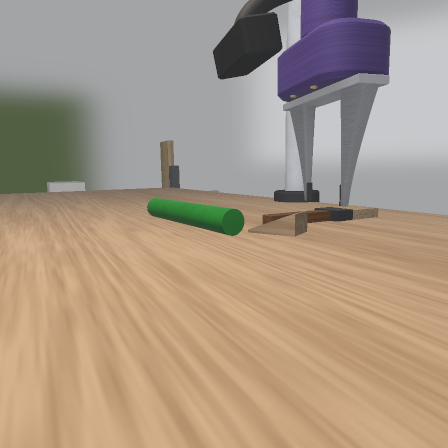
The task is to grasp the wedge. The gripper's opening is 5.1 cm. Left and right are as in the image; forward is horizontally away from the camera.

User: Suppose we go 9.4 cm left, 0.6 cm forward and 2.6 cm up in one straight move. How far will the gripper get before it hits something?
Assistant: All the way
